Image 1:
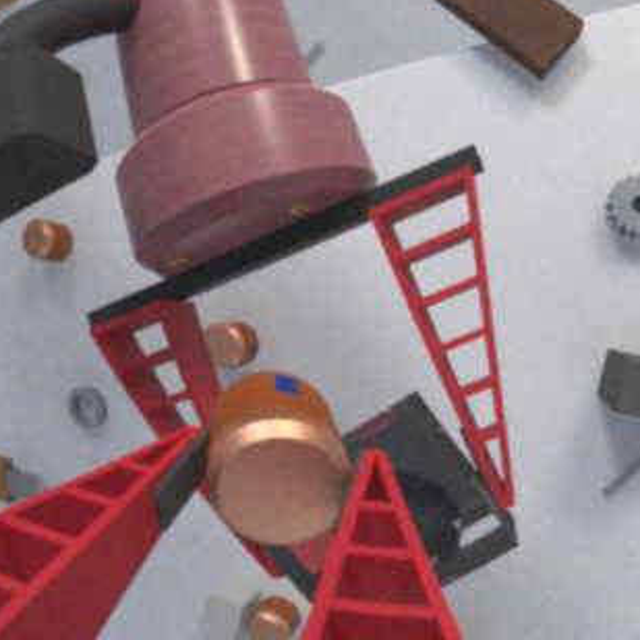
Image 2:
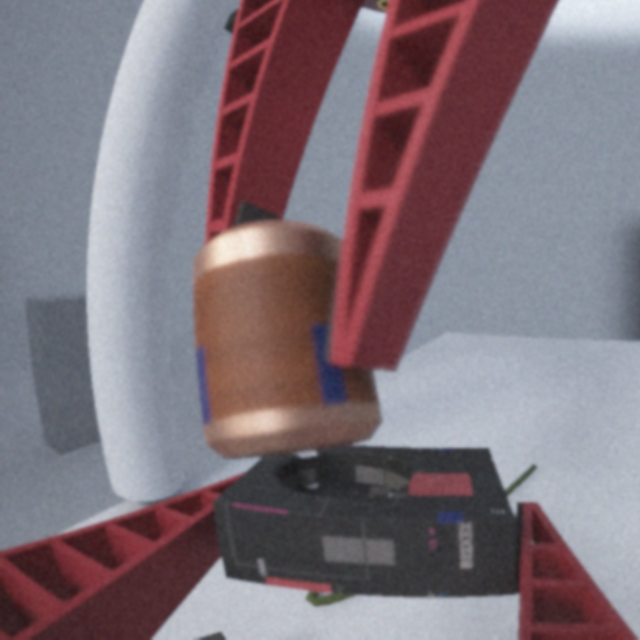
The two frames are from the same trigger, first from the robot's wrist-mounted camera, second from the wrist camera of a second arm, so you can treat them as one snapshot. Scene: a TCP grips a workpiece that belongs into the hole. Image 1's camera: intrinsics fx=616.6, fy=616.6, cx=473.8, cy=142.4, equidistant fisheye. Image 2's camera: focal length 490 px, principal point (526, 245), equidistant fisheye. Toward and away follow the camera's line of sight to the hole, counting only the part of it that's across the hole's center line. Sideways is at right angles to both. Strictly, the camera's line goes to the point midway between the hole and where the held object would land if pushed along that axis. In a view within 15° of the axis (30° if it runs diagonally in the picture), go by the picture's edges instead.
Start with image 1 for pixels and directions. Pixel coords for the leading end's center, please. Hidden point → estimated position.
(272, 422)
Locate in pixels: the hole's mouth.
(398, 528)
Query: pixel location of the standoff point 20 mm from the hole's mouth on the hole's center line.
(387, 571)
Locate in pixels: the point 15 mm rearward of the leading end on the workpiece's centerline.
(276, 456)
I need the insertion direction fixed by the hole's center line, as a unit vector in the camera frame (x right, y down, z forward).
[-0.01, 0.14, 0.99]
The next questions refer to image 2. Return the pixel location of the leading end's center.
(298, 450)
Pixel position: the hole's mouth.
(344, 470)
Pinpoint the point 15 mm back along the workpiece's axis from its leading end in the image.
(280, 340)
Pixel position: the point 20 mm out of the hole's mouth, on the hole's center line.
(341, 377)
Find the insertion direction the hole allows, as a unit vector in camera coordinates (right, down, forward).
[-0.01, 0.99, -0.12]
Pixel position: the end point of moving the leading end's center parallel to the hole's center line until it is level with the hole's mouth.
(308, 557)
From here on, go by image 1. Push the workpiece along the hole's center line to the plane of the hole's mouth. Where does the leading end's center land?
(294, 402)
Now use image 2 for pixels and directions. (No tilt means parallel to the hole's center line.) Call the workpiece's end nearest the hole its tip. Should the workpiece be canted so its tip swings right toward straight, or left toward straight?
Left
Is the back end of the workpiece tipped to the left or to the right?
left
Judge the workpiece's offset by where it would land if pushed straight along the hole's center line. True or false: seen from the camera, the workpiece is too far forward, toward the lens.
True
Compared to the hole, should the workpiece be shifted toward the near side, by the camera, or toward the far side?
Toward the far side, 37 mm.
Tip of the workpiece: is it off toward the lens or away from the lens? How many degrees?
Toward the lens, 19°
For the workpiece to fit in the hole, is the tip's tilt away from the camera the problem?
No
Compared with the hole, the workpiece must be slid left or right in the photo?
Right
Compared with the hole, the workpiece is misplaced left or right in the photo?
Left
